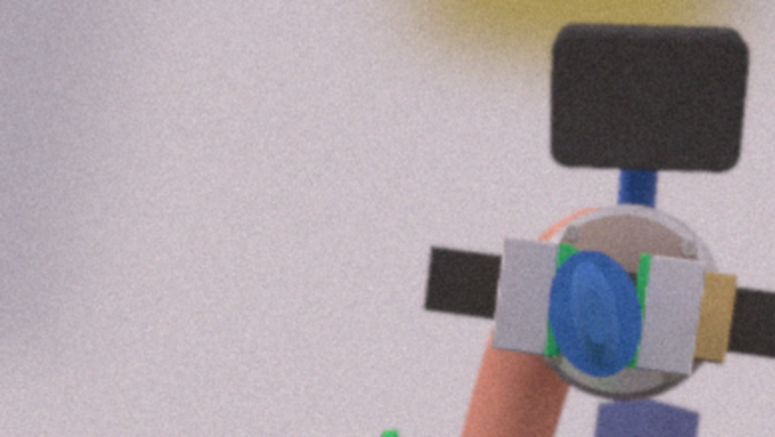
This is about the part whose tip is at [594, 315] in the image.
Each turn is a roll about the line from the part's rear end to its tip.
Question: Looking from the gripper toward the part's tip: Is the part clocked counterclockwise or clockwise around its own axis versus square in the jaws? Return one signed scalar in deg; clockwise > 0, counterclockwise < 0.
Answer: 19
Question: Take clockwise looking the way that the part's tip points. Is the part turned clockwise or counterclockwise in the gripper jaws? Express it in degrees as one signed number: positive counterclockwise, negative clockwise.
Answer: -19
